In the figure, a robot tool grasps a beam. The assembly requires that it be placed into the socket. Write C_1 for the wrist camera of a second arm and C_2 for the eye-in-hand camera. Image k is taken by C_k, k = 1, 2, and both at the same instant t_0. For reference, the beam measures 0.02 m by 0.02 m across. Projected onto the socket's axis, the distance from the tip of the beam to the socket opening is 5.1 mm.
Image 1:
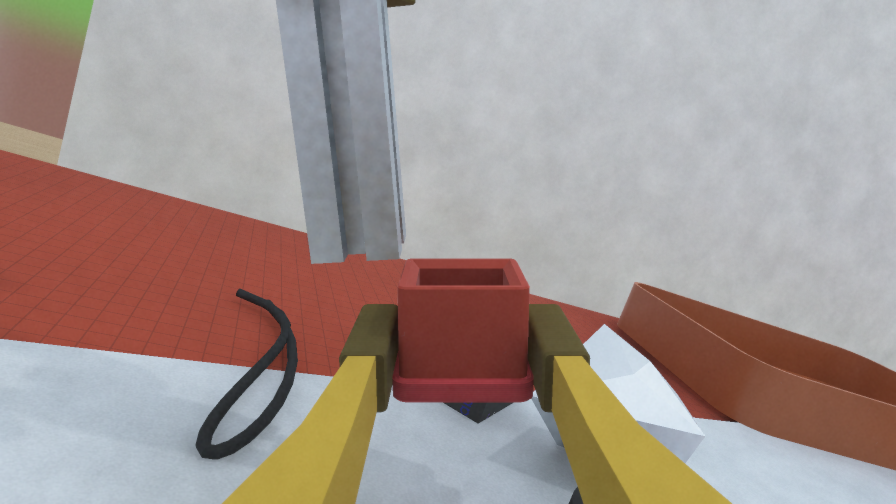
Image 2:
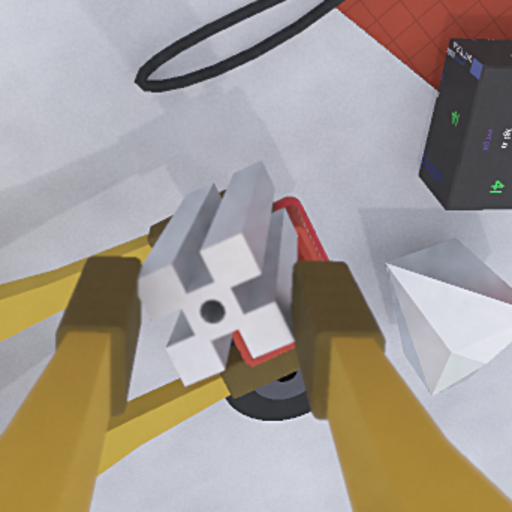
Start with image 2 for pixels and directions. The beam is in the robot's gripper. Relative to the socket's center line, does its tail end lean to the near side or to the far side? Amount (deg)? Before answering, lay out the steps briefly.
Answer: Leading end at [241, 214]
50 mm back along its center line: [222, 277]
If it were straight, that would be at [251, 281]
The difference has a component of 8.6 px to the near side
At about 5.17 px/mm, that's 8.6 / 5.17 = 1.7 mm
Its tail end leans asin(1.7 / 50) = 2° that way, so its leading end points to the far side
Answer: 2° to the near side
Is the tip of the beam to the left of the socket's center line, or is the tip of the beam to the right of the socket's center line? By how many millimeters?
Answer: 4.2 mm left
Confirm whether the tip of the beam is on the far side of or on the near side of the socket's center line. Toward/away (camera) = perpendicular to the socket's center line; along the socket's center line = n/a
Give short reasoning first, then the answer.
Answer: Image 2: leading end at [241, 214], socket at [275, 297]
Image 1: leading end at [361, 248], socket at [462, 271]
Let g be the gap along the axis, d the offset away from image 2's camera, and s the offset to the right in image 2
s ≈ -4.2 mm
In image 2 it looks -20.9 mm out along the axis: 0.34 g + 0.94 d + 0.03 s = -20.9
In image 1 it looks 5.4 mm out along the axis: 0.97 g - 0.06 d + 0.23 s = 5.4
Solving: g = 5.1 mm, d = -23.9 mm
Answer: Near side
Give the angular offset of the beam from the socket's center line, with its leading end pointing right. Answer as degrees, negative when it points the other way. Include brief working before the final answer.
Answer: Leading end at [241, 214]
50 mm back along its center line: [222, 277]
If it were straight, that would be at [251, 281]
The difference has a component of 27.8 px left
At about 5.44 px/mm, that's 27.8 / 5.44 = 5.1 mm
Its tail end leans asin(5.1 / 50) = 6° that way, so its leading end points right
Answer: 6
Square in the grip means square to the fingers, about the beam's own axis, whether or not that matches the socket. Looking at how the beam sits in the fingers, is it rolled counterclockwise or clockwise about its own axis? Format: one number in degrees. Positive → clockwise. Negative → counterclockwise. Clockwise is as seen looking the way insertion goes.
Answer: -27
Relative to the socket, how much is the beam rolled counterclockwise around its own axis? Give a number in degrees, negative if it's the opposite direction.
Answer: -1
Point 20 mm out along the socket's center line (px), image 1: [462, 187]
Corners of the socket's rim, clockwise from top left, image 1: [419, 261], [503, 261], [512, 283], [414, 283]
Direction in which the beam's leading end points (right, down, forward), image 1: [0.06, 0.95, 0.30]
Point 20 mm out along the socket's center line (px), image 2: [281, 326]
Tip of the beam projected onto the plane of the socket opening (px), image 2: [240, 209]
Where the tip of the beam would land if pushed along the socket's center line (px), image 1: [362, 269]
